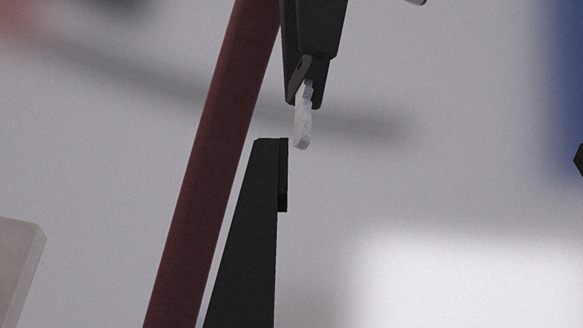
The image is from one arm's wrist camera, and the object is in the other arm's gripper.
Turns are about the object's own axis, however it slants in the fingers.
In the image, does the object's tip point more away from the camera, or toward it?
Toward
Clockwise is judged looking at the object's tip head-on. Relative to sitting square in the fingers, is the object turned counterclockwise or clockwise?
Clockwise
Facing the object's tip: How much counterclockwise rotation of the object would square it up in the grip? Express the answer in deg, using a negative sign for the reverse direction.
14
